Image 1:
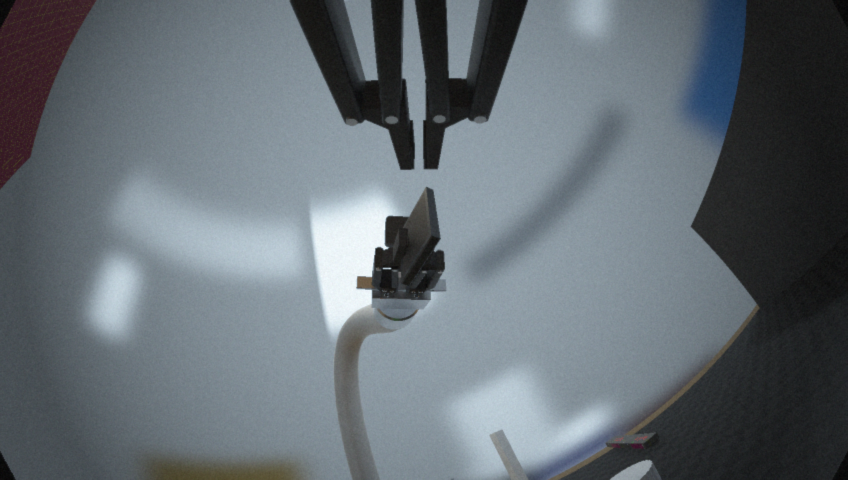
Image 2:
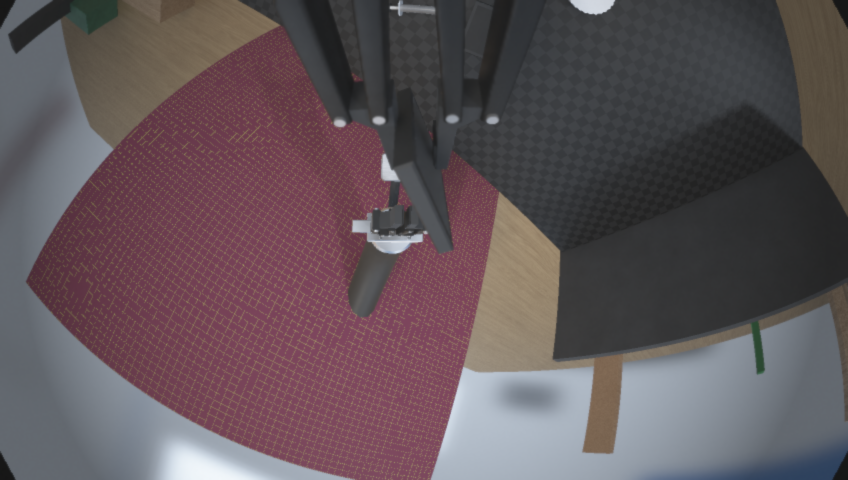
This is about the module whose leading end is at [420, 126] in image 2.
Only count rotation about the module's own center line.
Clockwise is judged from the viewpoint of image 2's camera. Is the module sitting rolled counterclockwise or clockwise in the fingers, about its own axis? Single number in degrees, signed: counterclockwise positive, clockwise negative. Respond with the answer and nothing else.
18.7

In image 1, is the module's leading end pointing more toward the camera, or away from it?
toward

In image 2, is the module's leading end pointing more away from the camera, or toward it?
away

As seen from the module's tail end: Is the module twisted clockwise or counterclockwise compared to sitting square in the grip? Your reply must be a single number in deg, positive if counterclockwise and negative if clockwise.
18.7

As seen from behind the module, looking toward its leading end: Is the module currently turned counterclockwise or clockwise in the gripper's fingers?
counterclockwise

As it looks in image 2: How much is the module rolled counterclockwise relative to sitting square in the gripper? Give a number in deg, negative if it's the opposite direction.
18.7
